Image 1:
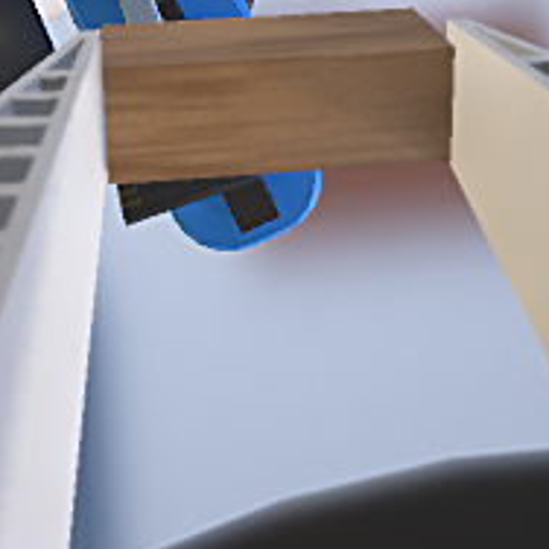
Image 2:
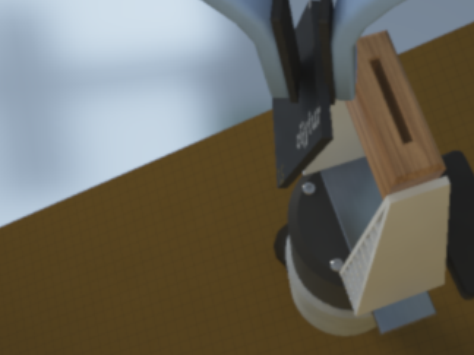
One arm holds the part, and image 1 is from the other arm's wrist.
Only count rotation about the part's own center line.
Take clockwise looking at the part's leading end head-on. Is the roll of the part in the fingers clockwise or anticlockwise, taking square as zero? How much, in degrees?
8.6 deg clockwise
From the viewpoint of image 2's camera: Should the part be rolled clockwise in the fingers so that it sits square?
yes
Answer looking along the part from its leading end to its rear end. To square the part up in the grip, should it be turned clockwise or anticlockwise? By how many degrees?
8.6 deg anticlockwise
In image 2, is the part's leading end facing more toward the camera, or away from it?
away
